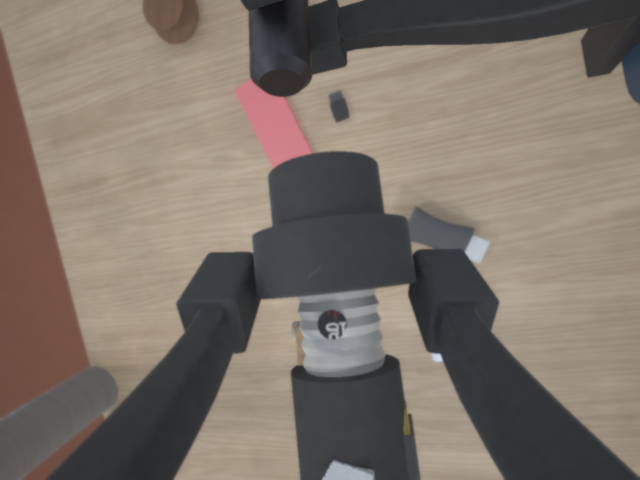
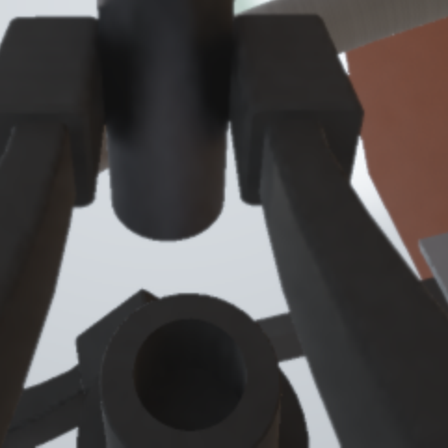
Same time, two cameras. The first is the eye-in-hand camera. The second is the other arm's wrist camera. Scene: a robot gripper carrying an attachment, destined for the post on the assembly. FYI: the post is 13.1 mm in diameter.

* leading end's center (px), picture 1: [322, 173]
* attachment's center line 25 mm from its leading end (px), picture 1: [337, 298]
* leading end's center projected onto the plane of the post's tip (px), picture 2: [191, 258]
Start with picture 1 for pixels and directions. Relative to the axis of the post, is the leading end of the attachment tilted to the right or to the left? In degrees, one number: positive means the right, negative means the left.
-3
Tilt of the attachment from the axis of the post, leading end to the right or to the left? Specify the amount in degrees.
left, 3°
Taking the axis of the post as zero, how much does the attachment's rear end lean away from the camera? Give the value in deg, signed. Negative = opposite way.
1
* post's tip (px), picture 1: [281, 84]
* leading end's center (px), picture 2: [189, 370]
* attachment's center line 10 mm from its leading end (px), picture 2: [191, 419]
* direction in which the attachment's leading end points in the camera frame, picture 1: [-0.11, -0.99, 0.13]
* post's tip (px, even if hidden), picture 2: [167, 206]
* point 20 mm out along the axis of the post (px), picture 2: [169, 315]
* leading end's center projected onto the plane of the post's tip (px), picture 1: [317, 82]
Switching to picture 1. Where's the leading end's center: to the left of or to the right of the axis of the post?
right
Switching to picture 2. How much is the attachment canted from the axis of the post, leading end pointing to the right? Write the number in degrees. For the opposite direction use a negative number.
-2
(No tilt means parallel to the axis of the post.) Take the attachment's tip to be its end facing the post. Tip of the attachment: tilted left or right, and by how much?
Left by 2°
